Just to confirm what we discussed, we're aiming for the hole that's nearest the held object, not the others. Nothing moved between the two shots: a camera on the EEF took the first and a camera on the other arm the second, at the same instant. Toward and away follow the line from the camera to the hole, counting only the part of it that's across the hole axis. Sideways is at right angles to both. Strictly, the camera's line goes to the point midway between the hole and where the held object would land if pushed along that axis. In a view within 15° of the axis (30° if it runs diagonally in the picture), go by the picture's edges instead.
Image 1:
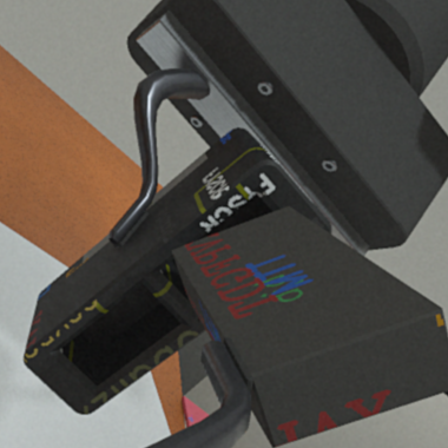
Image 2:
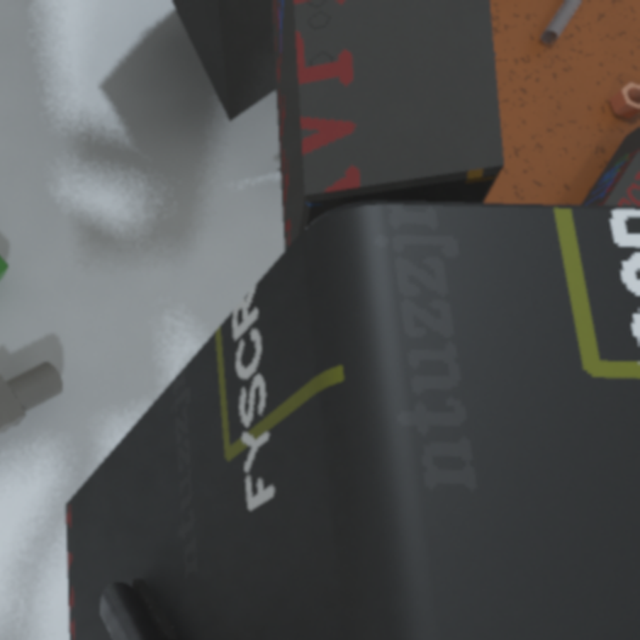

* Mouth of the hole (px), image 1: (227, 257)
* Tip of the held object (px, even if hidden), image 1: (237, 253)
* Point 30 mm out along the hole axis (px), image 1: (247, 304)
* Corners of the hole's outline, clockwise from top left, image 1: (159, 273), (258, 195), (297, 240), (199, 314)
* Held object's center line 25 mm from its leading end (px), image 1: (267, 287)
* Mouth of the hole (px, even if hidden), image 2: (345, 337)
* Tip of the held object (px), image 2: (377, 254)
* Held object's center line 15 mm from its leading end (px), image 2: (368, 119)
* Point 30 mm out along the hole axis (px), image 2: (316, 94)
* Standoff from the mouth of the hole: 7.8 mm
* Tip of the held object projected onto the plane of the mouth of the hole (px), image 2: (386, 323)
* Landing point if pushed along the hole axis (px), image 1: (232, 243)
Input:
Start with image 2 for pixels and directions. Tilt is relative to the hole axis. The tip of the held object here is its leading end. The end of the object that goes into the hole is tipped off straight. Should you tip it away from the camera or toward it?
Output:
toward
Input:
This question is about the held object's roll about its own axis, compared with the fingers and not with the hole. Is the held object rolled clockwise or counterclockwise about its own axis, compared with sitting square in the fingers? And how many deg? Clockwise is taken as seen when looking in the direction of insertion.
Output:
24° counterclockwise
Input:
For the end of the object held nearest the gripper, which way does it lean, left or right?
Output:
right
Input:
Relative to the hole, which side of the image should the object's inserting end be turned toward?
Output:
Right
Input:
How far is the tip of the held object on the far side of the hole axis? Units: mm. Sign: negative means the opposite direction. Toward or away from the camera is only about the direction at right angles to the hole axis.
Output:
-1.9
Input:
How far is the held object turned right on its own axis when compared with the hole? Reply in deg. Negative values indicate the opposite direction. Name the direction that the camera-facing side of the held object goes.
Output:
-22
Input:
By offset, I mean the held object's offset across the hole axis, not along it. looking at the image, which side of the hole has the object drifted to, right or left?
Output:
right
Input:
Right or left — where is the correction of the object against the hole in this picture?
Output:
Left
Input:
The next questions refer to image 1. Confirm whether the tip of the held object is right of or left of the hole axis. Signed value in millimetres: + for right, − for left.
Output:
2.7
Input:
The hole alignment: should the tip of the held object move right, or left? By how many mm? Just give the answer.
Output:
2.7 mm left
